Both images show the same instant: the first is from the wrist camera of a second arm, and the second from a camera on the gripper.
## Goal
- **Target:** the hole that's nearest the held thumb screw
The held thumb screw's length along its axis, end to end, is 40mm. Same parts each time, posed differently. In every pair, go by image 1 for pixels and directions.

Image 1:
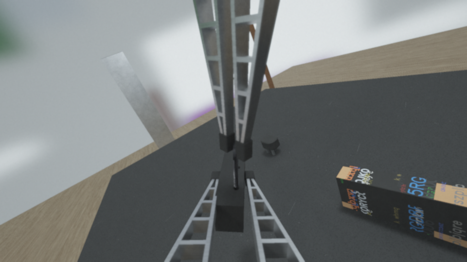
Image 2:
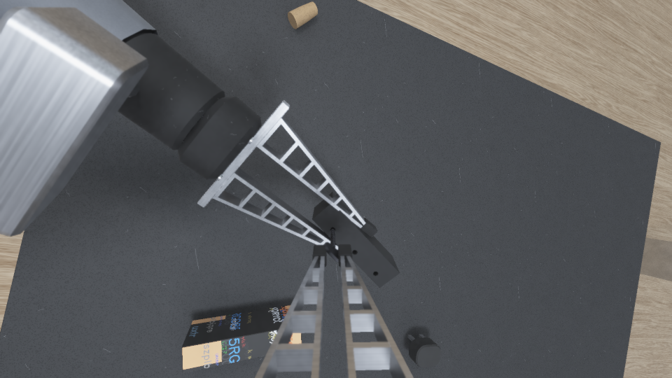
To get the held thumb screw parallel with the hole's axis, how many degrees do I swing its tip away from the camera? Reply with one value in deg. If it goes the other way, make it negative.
0
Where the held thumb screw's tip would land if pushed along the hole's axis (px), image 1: (236, 188)
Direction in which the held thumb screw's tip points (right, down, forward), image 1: [0.02, 0.91, 0.42]
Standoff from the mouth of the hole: 2 mm

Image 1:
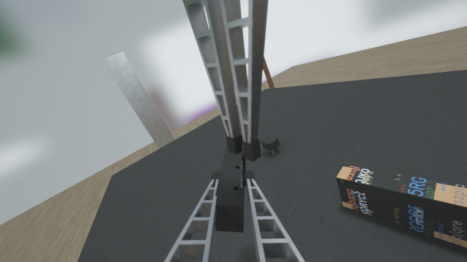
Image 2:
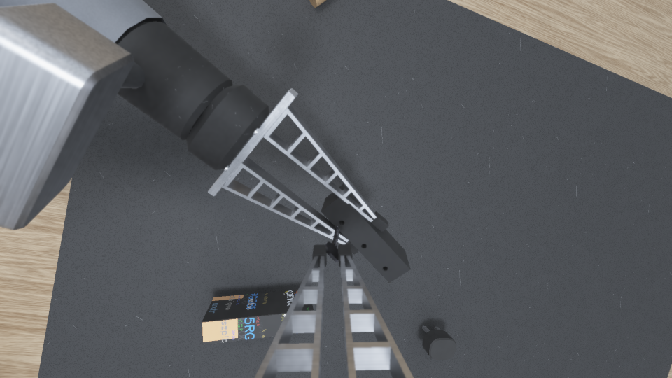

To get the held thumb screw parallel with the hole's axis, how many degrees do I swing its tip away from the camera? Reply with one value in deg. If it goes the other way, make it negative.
1
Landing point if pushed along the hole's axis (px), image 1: (243, 187)
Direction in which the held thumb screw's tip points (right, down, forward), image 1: [0.01, 0.91, 0.41]
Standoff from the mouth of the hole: 0 mm

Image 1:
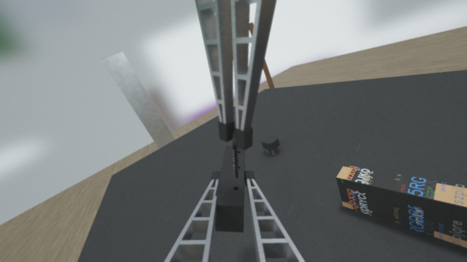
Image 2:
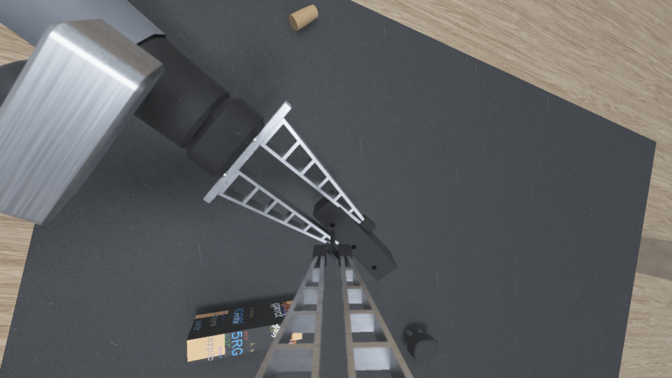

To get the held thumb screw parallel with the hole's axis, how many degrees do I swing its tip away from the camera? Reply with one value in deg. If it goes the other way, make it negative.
0
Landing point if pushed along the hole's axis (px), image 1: (236, 188)
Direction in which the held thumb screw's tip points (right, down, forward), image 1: [0.02, 0.91, 0.42]
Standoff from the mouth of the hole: 12 mm

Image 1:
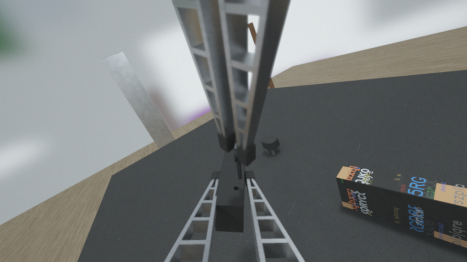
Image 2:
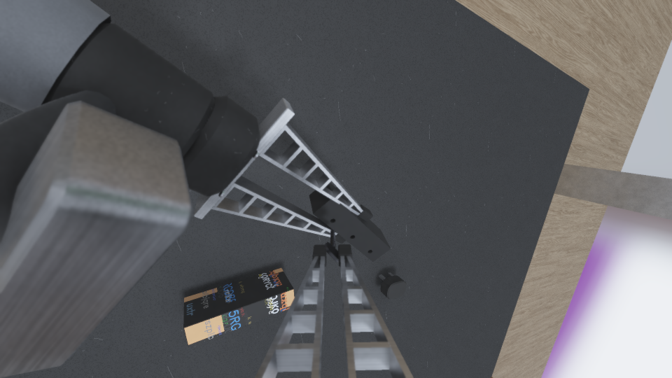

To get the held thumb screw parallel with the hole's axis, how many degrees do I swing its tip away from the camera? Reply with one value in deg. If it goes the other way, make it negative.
-18
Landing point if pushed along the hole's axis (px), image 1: (239, 188)
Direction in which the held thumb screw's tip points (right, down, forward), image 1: [0.08, 0.73, 0.68]
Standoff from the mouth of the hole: 11 mm

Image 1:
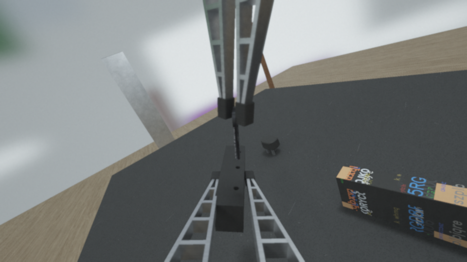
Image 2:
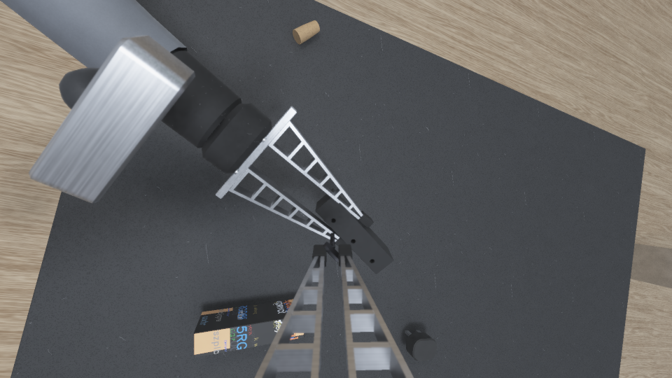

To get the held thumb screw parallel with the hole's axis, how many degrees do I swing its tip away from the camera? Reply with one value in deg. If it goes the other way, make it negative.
-2
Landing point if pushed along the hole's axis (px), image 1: (238, 188)
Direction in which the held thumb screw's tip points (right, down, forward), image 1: [0.06, 0.89, 0.46]
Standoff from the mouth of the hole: 30 mm

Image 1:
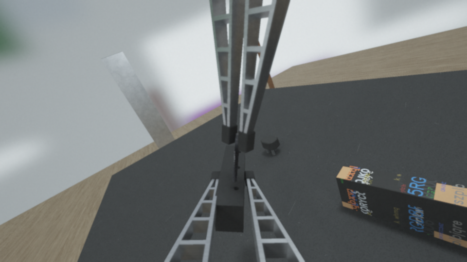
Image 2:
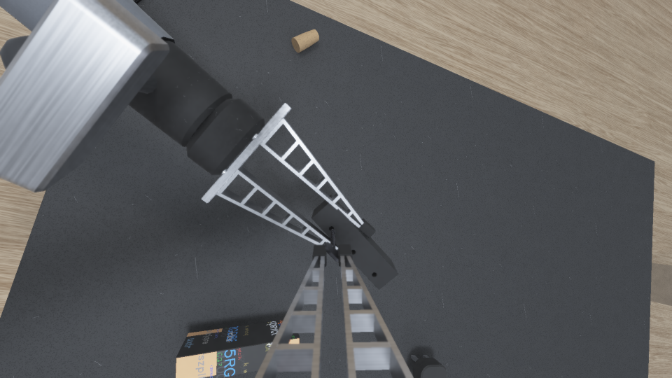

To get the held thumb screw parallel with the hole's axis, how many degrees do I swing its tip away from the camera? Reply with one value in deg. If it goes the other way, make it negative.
5
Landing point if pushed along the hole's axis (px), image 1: (234, 187)
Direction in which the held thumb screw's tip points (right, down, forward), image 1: [-0.05, 0.94, 0.35]
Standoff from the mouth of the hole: 7 mm
